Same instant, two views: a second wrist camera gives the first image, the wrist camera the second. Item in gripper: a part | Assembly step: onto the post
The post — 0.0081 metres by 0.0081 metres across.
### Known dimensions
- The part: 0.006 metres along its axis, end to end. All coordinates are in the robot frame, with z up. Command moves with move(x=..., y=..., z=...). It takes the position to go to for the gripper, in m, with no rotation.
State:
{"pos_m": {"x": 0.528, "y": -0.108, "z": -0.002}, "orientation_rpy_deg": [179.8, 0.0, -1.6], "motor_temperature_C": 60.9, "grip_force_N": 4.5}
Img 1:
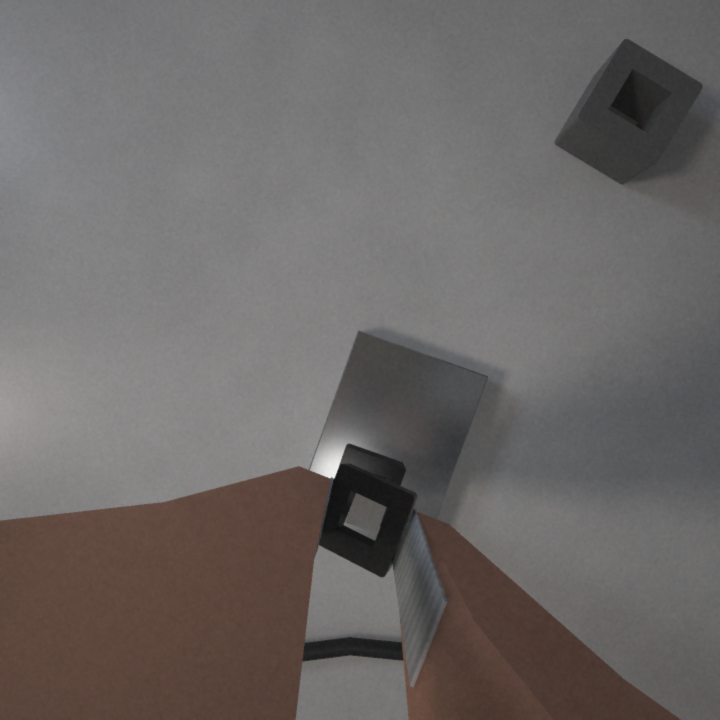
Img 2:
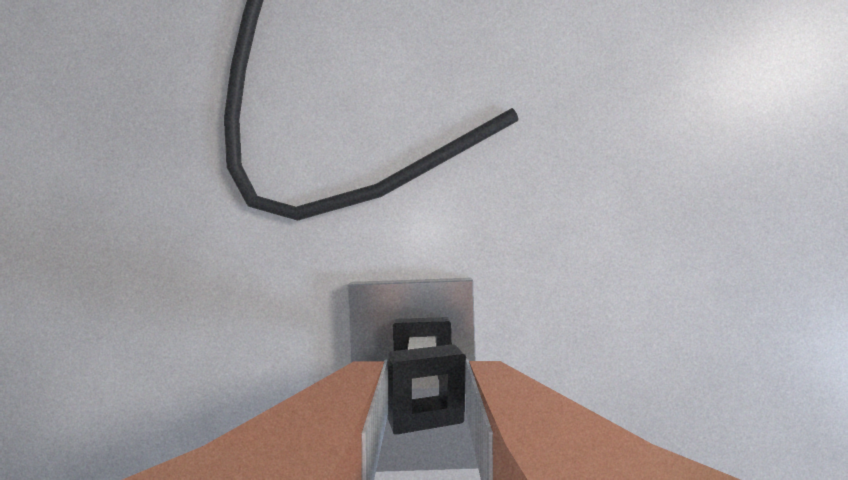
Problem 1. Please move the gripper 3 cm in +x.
move(x=0.558, y=-0.108, z=-0.002)
